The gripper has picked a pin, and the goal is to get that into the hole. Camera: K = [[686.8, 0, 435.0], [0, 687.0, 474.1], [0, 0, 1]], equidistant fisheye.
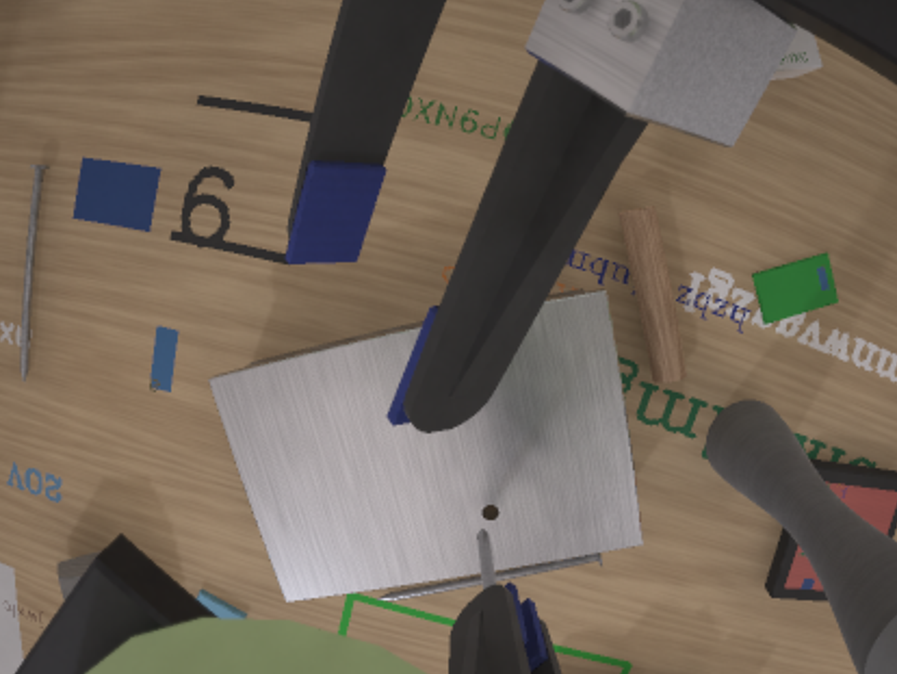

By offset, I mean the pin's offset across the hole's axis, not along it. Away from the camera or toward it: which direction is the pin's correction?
Toward the camera.

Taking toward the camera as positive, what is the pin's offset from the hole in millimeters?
-2.1 mm

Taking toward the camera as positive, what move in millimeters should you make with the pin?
2.1 mm

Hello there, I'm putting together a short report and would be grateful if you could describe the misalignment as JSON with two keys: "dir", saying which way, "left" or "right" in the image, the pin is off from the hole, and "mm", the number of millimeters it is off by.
{"dir": "left", "mm": 2.1}

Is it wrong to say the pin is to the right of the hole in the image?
Yes

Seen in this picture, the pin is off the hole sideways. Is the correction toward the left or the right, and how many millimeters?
Toward the right, 2.1 mm

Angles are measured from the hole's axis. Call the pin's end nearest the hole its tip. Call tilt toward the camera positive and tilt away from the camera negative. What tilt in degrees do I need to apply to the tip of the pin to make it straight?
+4.3°

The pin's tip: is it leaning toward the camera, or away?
away

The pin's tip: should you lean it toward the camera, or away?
toward

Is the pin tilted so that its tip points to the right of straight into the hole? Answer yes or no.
no
